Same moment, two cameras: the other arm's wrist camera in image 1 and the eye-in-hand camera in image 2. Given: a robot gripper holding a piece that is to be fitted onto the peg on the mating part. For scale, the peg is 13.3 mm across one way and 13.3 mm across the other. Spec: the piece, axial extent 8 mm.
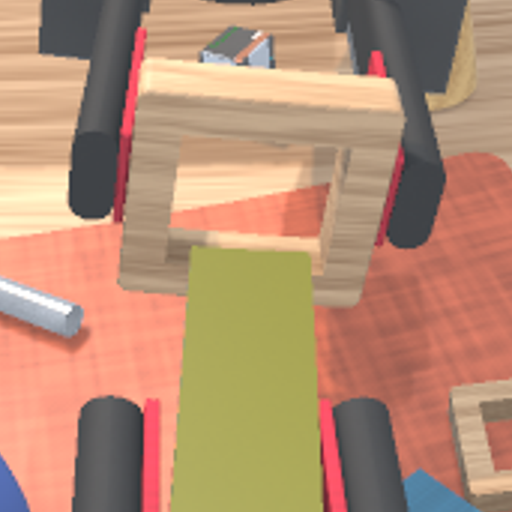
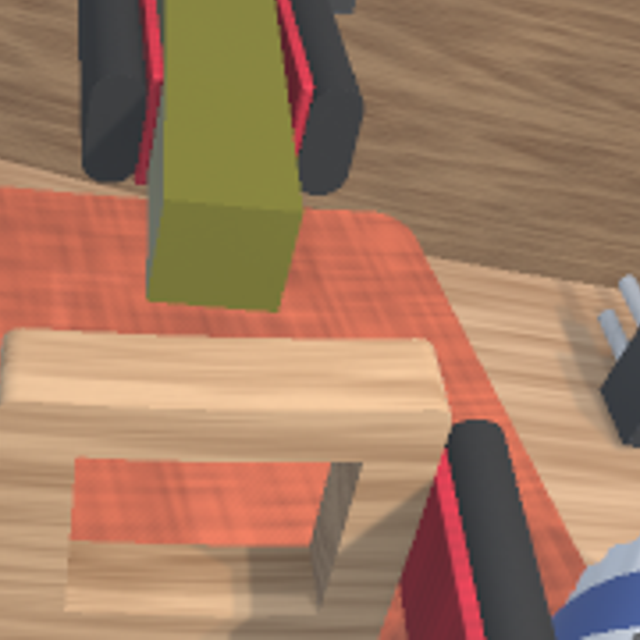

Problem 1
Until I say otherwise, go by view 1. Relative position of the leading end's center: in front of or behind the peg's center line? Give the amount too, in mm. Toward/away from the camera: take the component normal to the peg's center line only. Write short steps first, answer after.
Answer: View 1: leading end at (255,209), peg at (245,292)
View 2: leading end at (201,471), peg at (223,258)
Let g be the gap along the axis, d the offset away from view 1's camera, and s the offset to the right in view 1
s ≈ 1.2 mm
In view 1 it looks 11.3 mm out along the axis: 0.68 g - 0.73 d = 11.3
In view 2 it looks 19.0 mm out along the axis: 0.66 g + 0.72 d - 0.21 s = 19.0
Solving: g = 22.8 mm, d = 5.8 mm
Final answer: Behind, 5.8 mm
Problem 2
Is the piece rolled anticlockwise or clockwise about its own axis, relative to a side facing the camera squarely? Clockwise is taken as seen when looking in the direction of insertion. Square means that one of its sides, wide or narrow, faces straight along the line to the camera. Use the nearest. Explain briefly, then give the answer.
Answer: Across its leading end, its midline runs from (126,197) to (382,217)
Square to the camera, that would run from (126,215) to (384,199)
So it's rolled about 11° anticlockwise
Final answer: Anticlockwise
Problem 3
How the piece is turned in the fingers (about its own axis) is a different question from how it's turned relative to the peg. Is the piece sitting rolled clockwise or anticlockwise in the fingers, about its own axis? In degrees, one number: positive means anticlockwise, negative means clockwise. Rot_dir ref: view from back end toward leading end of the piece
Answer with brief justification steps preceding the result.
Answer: Across its leading end, its midline runs from (126,197) to (382,217)
Square in the fingers, that would run from (126,197) to (382,217)
So it's rolled about 0°
Final answer: 0
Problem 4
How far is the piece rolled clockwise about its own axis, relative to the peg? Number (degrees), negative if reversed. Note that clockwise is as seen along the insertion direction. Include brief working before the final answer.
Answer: Across its leading end, its midline runs from (126,197) to (382,217)
Matched to the peg, that would run from (126,202) to (383,212)
So it's rolled about 3° anticlockwise
Final answer: -3
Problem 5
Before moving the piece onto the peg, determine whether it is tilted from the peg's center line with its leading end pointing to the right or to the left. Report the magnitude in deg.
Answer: Right, 2°
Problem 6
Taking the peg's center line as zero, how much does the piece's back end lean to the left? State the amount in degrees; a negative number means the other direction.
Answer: 2
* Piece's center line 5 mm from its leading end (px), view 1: (254,186)
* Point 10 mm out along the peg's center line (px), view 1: (246,237)
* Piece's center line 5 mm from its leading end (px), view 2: (204,515)
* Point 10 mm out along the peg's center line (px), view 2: (226,328)
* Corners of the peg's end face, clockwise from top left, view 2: (164,199), (303,212), (278,312), (145,300)
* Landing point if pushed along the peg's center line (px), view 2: (197,298)
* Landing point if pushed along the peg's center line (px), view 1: (255,327)
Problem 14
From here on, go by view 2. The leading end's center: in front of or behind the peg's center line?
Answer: Behind
